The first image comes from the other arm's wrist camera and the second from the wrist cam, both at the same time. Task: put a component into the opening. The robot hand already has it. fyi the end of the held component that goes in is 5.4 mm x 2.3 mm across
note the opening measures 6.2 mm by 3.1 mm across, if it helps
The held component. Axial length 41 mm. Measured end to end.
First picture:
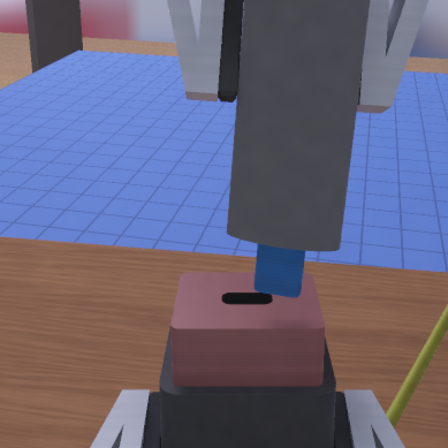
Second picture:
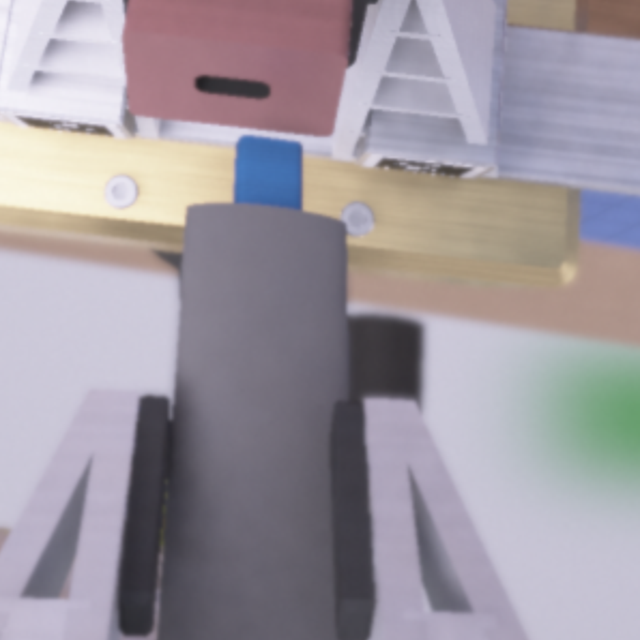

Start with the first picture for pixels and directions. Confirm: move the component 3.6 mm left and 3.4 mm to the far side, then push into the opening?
Not yet. Tilt the component's tail end 4 deg left, pivoting on its tip. Twist it 11 deg counterclockwise, as seen from its tail end. Then make that move, and push it straight in.
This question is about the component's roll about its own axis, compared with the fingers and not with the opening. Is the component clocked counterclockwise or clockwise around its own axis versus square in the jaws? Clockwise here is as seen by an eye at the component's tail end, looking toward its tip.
clockwise
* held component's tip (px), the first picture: (277, 290)
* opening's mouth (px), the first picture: (247, 298)
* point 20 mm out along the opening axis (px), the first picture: (247, 139)
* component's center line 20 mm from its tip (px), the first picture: (294, 122)
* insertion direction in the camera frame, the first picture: [0.00, 0.97, 0.23]
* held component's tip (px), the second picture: (269, 143)
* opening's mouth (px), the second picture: (232, 87)
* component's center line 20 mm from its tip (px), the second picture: (262, 398)
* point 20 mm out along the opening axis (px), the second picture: (198, 335)
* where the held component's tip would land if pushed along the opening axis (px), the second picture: (272, 112)
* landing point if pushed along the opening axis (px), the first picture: (276, 312)
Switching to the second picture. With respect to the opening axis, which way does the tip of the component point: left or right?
left
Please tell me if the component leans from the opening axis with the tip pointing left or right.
left
